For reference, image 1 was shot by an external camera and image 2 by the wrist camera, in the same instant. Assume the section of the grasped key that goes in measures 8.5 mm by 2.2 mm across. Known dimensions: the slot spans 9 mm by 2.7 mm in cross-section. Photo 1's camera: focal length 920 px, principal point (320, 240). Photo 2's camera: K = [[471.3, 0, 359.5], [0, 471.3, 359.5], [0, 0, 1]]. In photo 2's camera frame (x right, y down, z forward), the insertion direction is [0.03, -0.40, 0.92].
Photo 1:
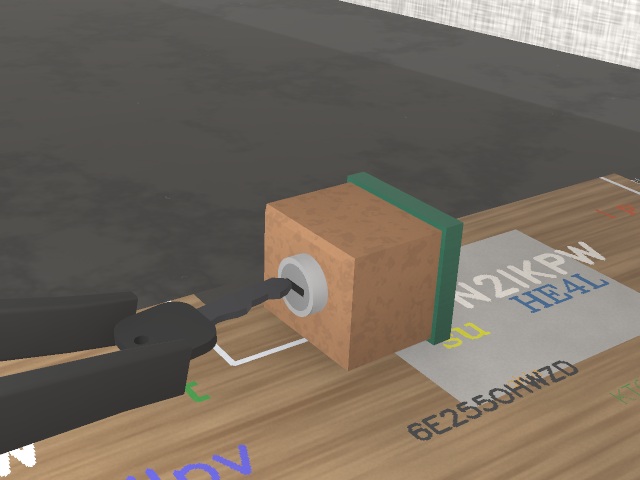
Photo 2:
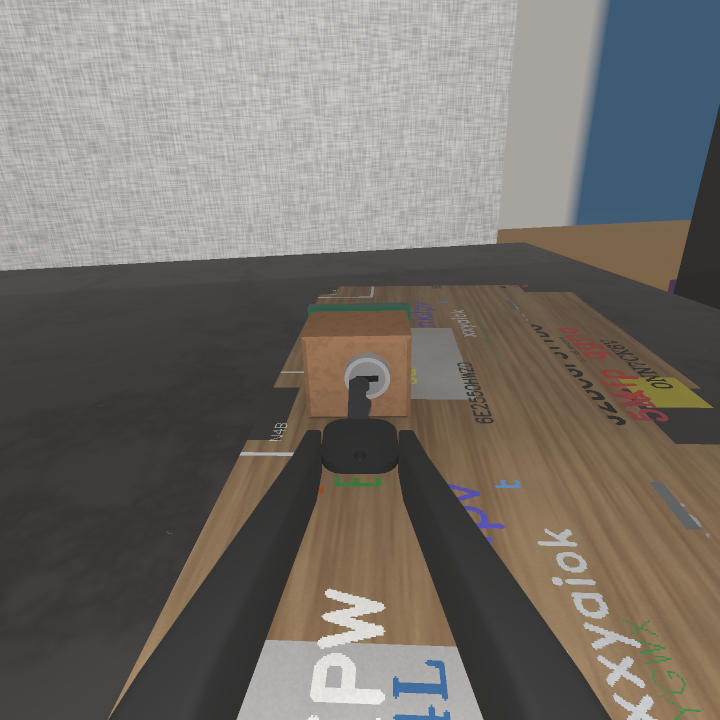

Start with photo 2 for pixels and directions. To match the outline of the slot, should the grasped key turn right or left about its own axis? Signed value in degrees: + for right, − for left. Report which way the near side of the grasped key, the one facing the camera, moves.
-2
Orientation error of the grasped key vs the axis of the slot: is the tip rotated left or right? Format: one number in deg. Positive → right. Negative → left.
-2
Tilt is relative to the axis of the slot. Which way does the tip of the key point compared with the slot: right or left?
Left
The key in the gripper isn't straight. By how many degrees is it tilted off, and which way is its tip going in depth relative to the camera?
4°, tip toward the camera
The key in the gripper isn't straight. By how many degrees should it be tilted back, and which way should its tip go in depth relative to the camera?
4°, tip away from the camera
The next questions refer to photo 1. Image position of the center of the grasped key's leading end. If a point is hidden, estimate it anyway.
(288, 283)
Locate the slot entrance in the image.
(295, 287)
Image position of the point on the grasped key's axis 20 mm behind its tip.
(232, 307)
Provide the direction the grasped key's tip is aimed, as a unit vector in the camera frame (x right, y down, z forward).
[0.79, -0.31, 0.53]
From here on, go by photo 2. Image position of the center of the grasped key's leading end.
(359, 378)
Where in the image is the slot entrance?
(367, 378)
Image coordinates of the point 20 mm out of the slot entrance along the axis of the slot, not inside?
(366, 403)
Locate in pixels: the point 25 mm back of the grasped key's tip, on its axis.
(359, 414)
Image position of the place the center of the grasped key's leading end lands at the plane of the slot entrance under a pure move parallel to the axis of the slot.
(360, 378)
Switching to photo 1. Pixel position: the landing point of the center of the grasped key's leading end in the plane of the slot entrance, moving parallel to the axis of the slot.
(289, 283)
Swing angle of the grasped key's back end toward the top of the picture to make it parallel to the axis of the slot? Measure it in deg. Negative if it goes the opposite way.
+4
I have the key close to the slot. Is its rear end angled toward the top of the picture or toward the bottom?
Bottom
